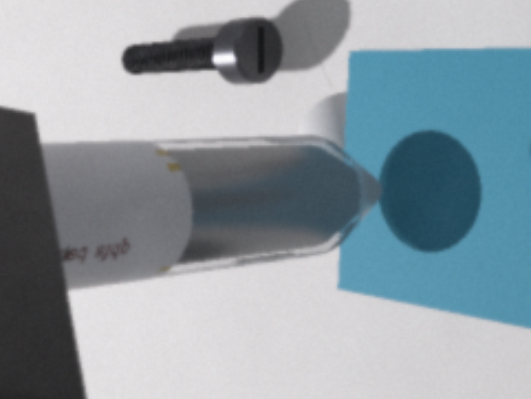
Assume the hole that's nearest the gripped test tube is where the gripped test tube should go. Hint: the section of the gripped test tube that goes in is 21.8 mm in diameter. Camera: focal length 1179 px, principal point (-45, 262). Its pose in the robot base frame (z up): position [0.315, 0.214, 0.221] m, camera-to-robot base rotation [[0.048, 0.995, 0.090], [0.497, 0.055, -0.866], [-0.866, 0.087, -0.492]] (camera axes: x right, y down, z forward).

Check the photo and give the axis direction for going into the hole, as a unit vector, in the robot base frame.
[0.00, 0.00, -1.00]

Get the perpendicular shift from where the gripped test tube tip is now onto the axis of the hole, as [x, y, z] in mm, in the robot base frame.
[1.1, -0.1, 0.0]

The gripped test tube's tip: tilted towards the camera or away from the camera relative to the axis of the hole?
away
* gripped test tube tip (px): (369, 190)
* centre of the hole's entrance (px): (427, 191)
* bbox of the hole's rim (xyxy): [378, 130, 481, 252]
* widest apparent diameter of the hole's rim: 122 px
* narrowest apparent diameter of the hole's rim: 103 px
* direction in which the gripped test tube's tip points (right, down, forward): [0.78, -0.09, 0.61]
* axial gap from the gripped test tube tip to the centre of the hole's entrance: 16.5 mm
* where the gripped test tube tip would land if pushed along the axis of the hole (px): (427, 185)
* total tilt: 8 degrees
